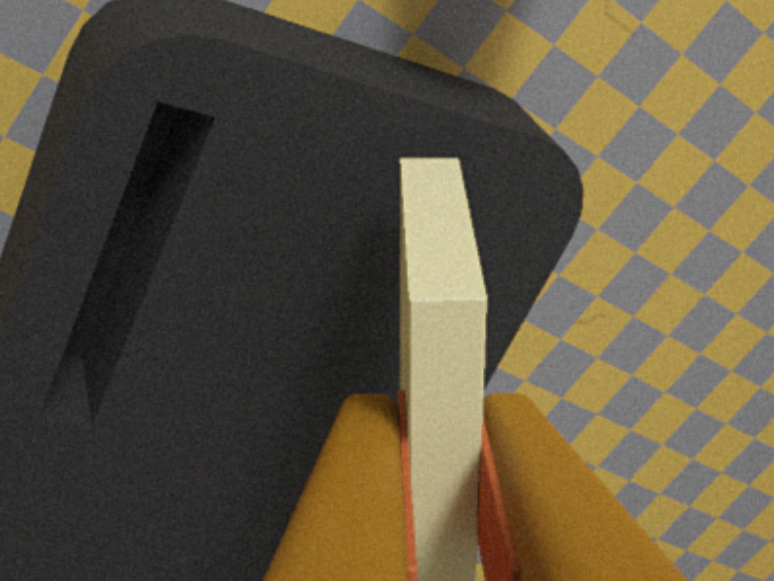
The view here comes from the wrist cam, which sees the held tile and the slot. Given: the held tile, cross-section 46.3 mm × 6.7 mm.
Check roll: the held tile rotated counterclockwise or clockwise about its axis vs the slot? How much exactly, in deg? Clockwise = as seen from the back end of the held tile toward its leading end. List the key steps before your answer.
Across its leading end, its midline runs from (400, 331) to (454, 331)
Matched to the slot, that would run from (403, 321) to (451, 340)
So it's rolled about 24° counterclockwise
Final answer: counterclockwise, 24°
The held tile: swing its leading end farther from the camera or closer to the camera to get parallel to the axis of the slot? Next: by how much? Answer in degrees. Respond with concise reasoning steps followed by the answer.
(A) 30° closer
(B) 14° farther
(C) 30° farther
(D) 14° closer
If it were straight, the held tile would be seen about 43° from end-on
It's seen about 29° from end-on
Its back end leans 43 - 29 = 14° closer to the camera, so its leading end points farther from the camera
Final answer: D
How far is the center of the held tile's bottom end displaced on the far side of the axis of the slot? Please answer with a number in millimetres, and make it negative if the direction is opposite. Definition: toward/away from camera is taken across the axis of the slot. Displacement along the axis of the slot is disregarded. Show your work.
Leading end at (427, 331), slot at (122, 276)
Gap along the axis ≈ 11.0 mm
Pushed straight in, it lands at (399, 283)
Its miss has a component of 112.3 px farther from the camera
Scale that way ≈ 6.25 px/mm
Offset = 112.3 / 6.25 = 18.0 mm
Final answer: 18.0
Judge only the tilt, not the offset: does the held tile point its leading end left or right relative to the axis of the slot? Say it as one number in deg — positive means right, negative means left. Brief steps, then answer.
Leading end at (427, 331)
30 mm back along its center line: (440, 474)
If it were straight, that would be at (527, 500)
The difference has a component of 73.0 px left
At about 9.68 px/mm, that's 73.0 / 9.68 = 7.5 mm
Its back end leans asin(7.5 / 30) = 14° that way, so its leading end points right
Final answer: 14
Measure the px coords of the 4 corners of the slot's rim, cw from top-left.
(157, 101), (215, 117), (92, 425), (38, 418)
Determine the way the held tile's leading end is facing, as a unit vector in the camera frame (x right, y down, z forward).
[0.02, -0.40, 0.92]
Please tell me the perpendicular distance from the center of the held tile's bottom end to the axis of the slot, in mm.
37.0 mm
